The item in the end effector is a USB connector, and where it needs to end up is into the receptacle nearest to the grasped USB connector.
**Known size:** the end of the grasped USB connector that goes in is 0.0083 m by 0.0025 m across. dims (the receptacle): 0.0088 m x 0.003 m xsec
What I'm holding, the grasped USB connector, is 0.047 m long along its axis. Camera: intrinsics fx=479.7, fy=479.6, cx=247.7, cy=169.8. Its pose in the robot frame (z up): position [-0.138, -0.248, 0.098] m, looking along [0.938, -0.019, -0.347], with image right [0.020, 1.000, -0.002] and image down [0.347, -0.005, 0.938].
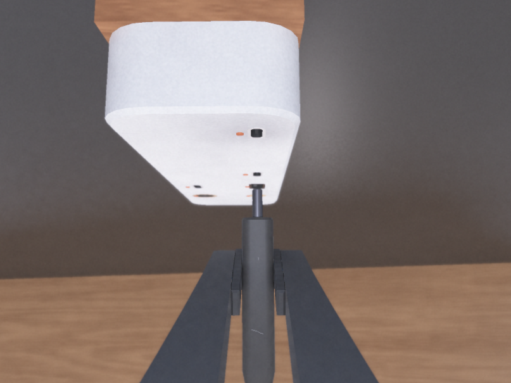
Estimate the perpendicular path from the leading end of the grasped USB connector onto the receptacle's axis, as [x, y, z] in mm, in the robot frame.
[2.1, -0.1, -0.3]

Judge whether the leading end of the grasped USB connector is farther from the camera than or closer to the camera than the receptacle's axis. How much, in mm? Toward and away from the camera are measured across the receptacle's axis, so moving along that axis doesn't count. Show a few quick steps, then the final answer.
Leading end at (257, 191), receptacle at (256, 133)
Gap along the axis ≈ 15.4 mm
Pushed straight in, it lands at (257, 130)
Its miss has a component of 2.2 px closer to the camera
Scale that way ≈ 1.05 px/mm
Offset = 2.2 / 1.05 = 2.1 mm
Answer: 2.1 mm closer

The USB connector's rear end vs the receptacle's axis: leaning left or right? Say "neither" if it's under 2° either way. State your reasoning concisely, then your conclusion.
Leading end at (257, 191)
30 mm back along its center line: (258, 317)
If it were straight, that would be at (257, 317)
The difference has a component of 0.3 px right
At about 4.25 px/mm, that's 0.3 / 4.25 = 0.1 mm
Its rear end leans asin(0.1 / 30) = 0° that way
Answer: neither

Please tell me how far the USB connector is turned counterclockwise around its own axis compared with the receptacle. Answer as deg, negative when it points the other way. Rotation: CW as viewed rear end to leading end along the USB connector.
0

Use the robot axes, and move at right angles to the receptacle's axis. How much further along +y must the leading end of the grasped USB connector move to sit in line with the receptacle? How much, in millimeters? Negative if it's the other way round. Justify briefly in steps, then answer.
Move right ≈ -0.1 mm, along [0.00, 1.00, 0.00]
Move farther from the camera ≈ 2.1 mm, along [0.99, 0.00, -0.16]
y: -0.1 × 1.0 + 2.1 × 0.0 = -0.1 mm
Answer: -0.1

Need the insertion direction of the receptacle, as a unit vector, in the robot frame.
[-0.16, 0.00, -0.99]

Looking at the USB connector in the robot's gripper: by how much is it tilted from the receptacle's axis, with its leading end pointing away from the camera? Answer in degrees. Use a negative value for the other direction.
0

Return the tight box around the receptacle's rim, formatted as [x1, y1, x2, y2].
[250, 128, 262, 137]

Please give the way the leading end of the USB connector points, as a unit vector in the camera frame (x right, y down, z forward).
[0.00, -0.98, 0.20]

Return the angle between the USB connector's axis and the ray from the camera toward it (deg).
81

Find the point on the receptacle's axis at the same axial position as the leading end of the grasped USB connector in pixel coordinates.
(256, 192)
